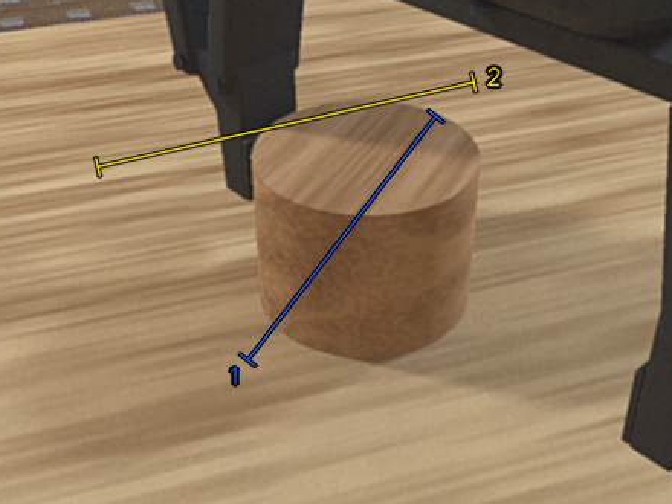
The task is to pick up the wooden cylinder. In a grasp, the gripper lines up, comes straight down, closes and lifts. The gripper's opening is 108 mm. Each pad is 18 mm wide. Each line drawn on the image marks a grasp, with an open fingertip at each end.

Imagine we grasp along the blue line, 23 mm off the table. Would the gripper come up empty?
No
